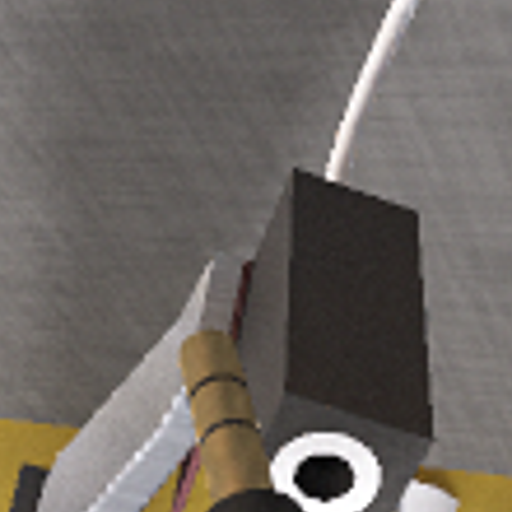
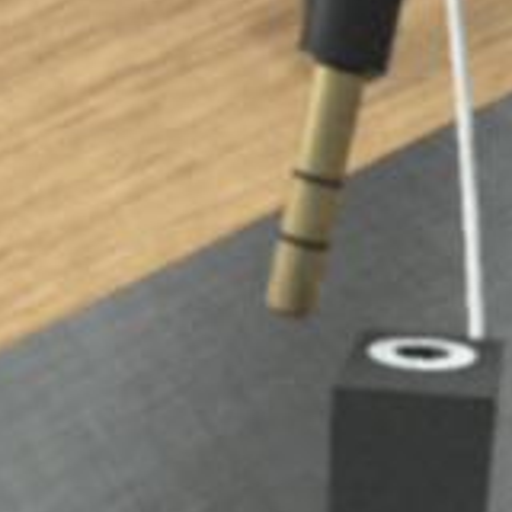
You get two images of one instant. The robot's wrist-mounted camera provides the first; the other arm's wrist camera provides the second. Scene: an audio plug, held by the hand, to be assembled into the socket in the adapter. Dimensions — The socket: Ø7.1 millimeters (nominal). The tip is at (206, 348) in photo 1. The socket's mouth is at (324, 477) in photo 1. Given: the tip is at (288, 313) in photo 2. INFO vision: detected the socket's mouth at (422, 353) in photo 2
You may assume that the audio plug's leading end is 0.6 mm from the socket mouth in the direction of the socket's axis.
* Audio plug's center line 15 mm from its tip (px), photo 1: (228, 434)
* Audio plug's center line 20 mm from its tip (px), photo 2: (323, 151)
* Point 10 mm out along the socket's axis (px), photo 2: (427, 266)
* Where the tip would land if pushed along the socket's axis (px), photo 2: (288, 318)
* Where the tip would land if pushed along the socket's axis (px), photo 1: (206, 345)

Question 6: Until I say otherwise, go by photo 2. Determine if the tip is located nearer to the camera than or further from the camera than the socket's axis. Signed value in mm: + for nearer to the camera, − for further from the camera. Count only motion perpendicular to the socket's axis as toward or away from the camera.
-14.3

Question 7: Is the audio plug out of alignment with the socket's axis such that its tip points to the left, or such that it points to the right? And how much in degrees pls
12° left

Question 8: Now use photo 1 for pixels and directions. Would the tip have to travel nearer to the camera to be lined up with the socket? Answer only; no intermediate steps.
No
